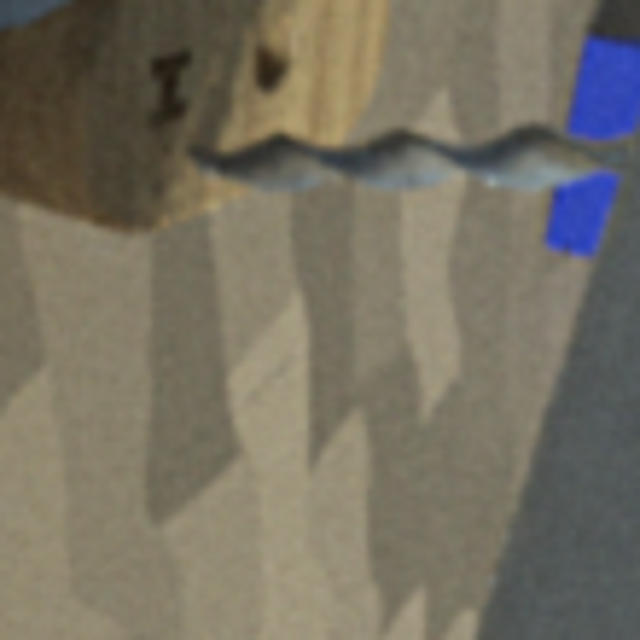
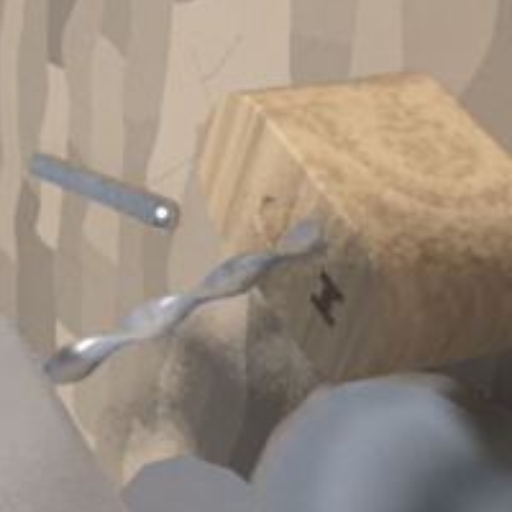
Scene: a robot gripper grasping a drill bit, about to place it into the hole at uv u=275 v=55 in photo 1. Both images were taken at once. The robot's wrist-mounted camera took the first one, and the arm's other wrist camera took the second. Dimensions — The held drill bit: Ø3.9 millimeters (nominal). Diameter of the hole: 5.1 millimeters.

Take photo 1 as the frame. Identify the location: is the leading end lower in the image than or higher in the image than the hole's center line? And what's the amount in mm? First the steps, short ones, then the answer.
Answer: Leading end at (207, 163), hole at (275, 55)
Gap along the axis ≈ 0.7 mm
Pushed straight in, it lands at (198, 161)
Its miss has a component of 121.8 px down in the image
Scale that way ≈ 14.66 px/mm
Offset = 121.8 / 14.66 = 8.3 mm
Answer: 8.3 mm lower
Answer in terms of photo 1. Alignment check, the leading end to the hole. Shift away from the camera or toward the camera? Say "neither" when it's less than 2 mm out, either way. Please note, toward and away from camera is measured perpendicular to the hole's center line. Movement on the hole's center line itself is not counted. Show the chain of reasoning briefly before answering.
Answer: Photo 1: leading end at (207, 163), hole at (275, 55)
Photo 2: leading end at (317, 233), hole at (268, 219)
Let g be the gap along the axis, d the offset away from photo 1's camera, and s the offset downward in photo 1
s ≈ 8.3 mm
In photo 1 it looks -2.8 mm out along the axis: 0.87 g + 0.49 d - 0.02 s = -2.8
In photo 2 it looks 2.3 mm across the axis (down is positive): -0.89 d - 0.45 s = 2.3
Solving: g = 0.8 mm, d = -6.8 mm
Answer: Away
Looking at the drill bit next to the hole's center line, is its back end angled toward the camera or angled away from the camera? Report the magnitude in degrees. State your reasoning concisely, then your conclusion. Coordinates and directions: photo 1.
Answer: If it were straight, the drill bit would be seen about 60° from end-on
It's seen about 47° from end-on
Its back end leans 60 - 47 = 13° toward the camera, so its leading end points away from the camera
Answer: 13° toward
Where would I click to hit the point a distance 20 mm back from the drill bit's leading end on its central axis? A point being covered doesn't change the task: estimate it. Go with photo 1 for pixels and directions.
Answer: (448, 157)
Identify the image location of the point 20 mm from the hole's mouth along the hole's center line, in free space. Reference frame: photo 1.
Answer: (532, 118)
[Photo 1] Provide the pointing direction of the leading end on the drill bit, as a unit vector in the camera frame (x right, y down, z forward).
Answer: [-0.89, 0.01, 0.46]
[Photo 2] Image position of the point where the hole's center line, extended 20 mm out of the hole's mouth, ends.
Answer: (108, 244)
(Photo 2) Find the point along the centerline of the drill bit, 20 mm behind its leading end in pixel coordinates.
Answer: (156, 318)
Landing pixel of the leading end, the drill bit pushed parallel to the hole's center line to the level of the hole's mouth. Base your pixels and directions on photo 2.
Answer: (322, 232)
